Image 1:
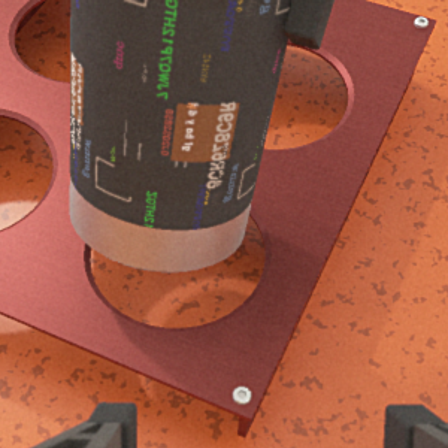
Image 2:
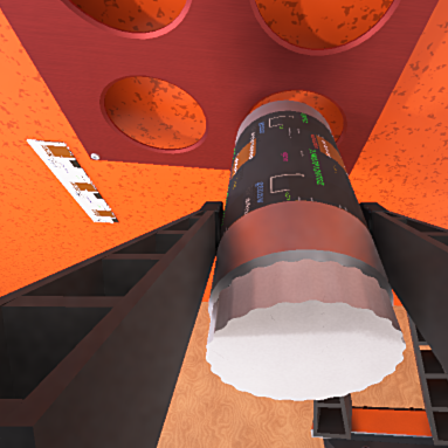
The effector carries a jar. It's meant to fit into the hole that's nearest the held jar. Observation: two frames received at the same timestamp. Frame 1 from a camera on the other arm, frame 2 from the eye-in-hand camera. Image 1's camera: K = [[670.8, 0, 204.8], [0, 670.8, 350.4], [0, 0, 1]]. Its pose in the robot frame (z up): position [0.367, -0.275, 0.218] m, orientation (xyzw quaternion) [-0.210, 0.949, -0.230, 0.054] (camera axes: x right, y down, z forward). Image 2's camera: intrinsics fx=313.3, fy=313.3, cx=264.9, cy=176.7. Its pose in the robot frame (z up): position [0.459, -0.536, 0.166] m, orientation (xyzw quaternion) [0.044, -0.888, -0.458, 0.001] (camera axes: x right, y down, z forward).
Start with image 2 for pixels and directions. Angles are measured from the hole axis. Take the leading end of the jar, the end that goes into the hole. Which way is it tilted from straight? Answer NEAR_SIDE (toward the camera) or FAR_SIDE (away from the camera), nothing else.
FAR_SIDE

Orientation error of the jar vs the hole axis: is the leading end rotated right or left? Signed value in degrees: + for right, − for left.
-3.2

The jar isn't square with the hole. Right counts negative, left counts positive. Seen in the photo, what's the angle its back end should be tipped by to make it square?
3.2°

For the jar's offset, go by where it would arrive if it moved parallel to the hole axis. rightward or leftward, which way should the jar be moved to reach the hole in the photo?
rightward
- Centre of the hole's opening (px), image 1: [177, 249]
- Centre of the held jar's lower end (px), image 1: [158, 221]
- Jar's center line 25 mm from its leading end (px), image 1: [166, 153]
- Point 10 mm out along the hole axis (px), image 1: [176, 231]
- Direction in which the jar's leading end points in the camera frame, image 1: [-0.15, 0.71, 0.69]
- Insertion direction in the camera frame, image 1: [0.01, 0.46, 0.89]
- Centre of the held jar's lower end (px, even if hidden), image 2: [283, 144]
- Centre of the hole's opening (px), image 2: [294, 131]
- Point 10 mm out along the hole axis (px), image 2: [294, 143]
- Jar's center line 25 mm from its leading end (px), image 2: [285, 167]
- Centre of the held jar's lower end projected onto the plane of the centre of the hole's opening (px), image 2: [283, 130]
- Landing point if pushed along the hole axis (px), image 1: [160, 243]

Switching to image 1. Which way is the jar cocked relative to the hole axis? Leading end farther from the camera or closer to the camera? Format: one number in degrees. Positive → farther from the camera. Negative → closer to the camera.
-17.3

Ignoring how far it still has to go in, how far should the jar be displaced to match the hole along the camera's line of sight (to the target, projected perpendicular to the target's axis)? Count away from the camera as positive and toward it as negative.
-3 mm

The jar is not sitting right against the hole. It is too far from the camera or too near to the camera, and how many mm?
Too far from the camera, by 3 mm.

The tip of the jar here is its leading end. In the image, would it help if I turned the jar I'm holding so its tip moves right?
Yes

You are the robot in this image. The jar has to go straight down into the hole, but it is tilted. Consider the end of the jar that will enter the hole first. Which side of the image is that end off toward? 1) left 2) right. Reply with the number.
1
